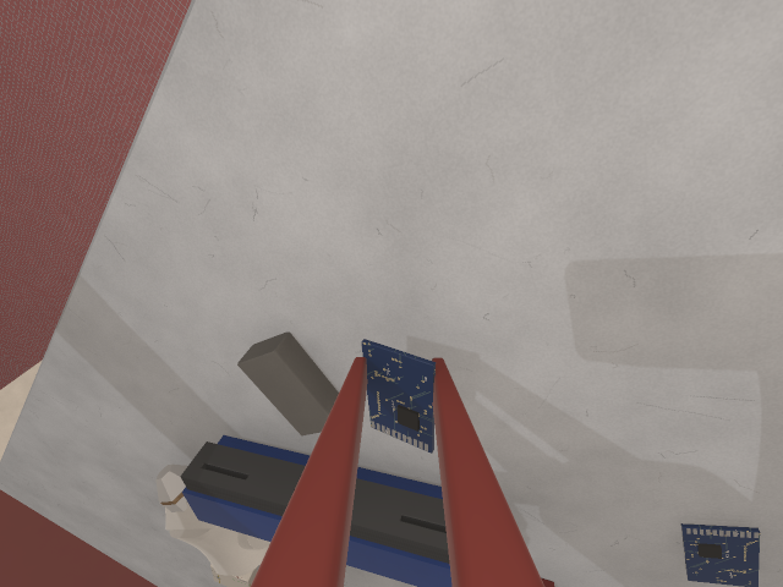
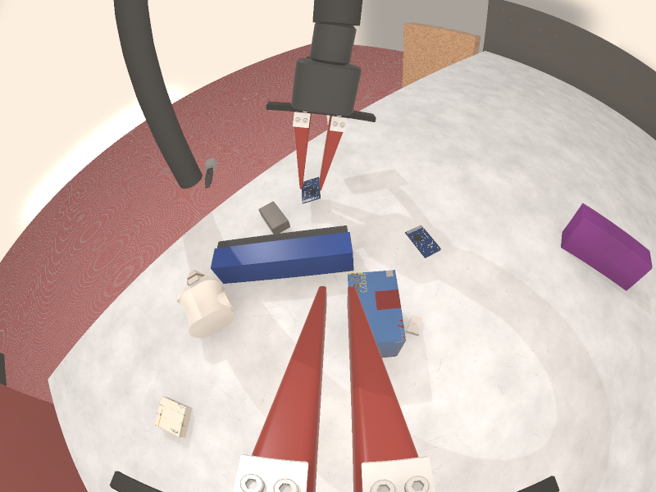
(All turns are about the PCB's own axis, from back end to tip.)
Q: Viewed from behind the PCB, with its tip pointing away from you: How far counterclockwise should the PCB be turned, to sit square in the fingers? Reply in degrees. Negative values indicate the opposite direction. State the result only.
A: 27

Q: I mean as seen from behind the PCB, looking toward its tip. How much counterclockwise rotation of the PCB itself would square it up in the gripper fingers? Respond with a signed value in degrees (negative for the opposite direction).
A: 27
